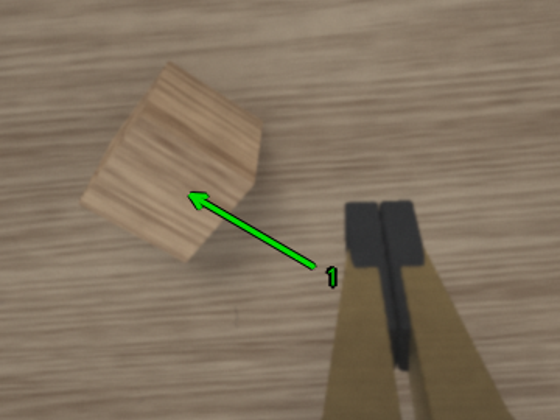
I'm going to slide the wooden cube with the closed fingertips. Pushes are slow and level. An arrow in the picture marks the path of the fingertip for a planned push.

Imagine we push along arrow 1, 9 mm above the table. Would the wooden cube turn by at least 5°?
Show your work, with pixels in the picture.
The push goes from (312, 266) to (191, 195).
In the picture, it goes mostly left.
The center of mass is at (177, 159). Projected to the push's height, it's at (182, 145).
The push's line passes below the center of mass.
Pushing left, below the center of mass, turns it clockwise.
Answer: Yes.
